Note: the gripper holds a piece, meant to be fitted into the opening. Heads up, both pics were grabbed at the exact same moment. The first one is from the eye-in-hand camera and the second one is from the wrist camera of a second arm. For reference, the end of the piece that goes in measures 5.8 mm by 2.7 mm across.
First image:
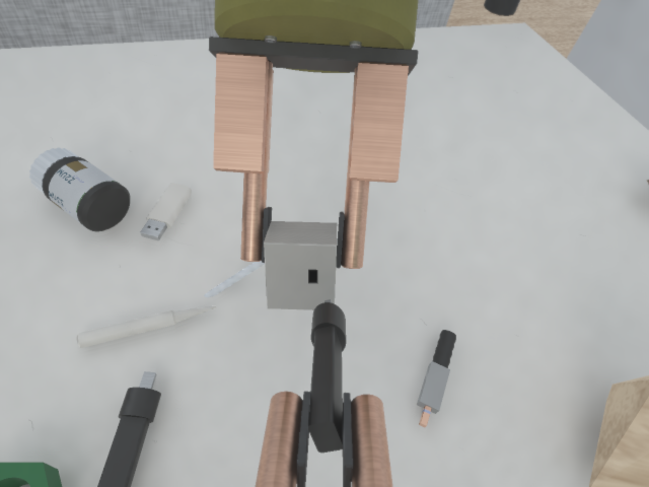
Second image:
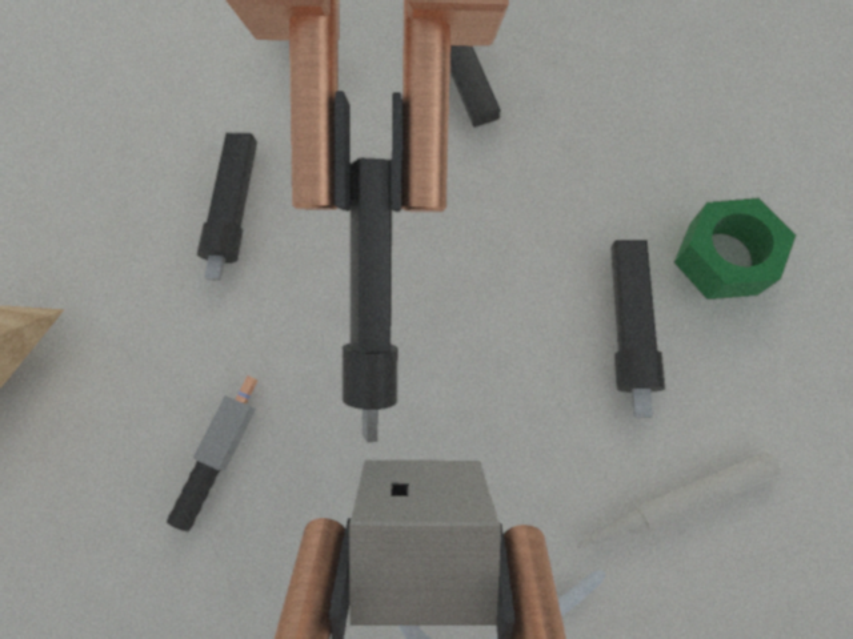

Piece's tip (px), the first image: (329, 305)
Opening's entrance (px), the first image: (313, 276)
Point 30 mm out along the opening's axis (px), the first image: (308, 318)
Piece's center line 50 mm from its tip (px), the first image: (326, 396)
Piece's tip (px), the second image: (369, 438)
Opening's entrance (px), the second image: (399, 489)
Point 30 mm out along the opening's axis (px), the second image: (401, 362)
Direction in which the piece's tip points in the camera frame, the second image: [-0.02, 0.99, 0.14]
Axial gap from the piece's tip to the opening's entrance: 9.3 mm
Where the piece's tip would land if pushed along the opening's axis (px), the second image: (369, 474)
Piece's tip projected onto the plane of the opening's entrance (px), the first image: (329, 292)

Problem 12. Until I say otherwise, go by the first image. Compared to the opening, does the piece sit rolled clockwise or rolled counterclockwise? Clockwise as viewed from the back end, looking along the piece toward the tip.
Counterclockwise

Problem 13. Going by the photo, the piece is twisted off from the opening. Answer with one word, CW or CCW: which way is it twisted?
CCW

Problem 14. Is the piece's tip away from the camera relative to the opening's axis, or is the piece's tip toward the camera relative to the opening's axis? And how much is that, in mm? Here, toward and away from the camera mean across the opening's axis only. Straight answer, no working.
Away, 7.8 mm

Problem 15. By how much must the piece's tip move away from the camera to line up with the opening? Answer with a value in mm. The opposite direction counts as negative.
-7.8

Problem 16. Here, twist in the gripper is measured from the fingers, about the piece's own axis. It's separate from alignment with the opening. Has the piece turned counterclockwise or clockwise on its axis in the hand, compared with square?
Counterclockwise

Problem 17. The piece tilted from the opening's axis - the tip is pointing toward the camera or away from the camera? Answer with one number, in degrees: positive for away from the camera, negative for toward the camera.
0
